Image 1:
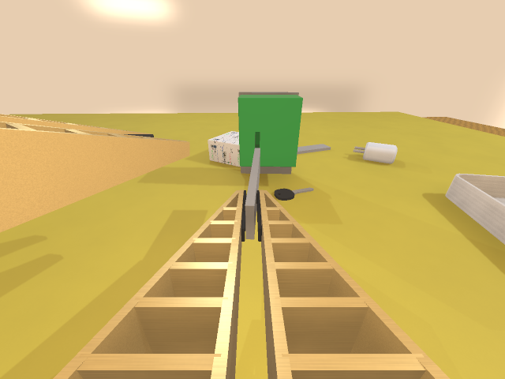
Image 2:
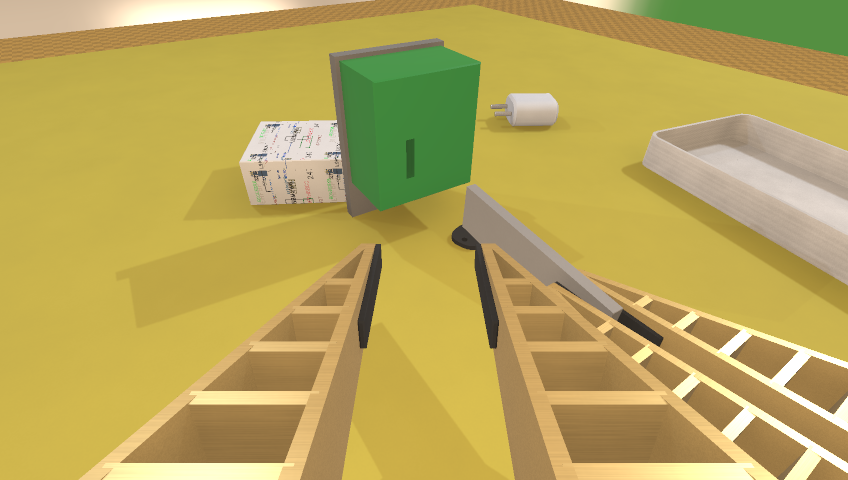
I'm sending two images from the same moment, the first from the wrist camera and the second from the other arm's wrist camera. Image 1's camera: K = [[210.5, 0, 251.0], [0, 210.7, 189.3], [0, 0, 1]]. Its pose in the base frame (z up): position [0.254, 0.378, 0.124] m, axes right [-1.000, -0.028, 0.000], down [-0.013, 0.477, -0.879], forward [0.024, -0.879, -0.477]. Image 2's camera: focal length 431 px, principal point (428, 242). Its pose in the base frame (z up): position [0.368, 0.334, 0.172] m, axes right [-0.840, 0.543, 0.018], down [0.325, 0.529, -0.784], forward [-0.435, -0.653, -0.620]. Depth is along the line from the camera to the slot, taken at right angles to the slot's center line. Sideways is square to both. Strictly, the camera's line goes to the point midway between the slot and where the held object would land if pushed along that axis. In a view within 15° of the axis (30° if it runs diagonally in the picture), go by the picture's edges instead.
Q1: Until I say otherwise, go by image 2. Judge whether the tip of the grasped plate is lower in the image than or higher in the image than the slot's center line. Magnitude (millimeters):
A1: 0.5 mm lower

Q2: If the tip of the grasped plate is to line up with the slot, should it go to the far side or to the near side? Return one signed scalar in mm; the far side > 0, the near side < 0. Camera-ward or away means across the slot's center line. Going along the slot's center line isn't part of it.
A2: -0.8

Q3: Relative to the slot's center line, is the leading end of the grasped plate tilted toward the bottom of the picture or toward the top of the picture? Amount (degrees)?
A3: 3.3° up

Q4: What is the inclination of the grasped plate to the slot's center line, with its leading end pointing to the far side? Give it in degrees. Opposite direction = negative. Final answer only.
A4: 0.2

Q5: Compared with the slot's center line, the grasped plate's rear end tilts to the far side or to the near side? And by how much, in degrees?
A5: 0.2° to the near side
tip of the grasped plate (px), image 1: (257, 160)
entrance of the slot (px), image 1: (257, 142)
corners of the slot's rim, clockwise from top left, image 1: (255, 131), (259, 131), (259, 153), (254, 153)
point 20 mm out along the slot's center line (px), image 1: (257, 148)
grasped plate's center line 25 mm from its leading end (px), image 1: (255, 172)
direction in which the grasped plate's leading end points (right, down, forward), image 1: [0.07, -0.51, 0.86]
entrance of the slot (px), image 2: (410, 159)
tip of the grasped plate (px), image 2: (468, 205)
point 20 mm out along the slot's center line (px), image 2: (429, 173)
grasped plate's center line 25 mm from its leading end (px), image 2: (499, 233)
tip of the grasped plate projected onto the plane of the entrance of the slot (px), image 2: (410, 160)
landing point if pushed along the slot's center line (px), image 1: (257, 143)

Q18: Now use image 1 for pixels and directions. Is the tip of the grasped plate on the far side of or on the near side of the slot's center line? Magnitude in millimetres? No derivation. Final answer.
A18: 0.9 mm to the far side
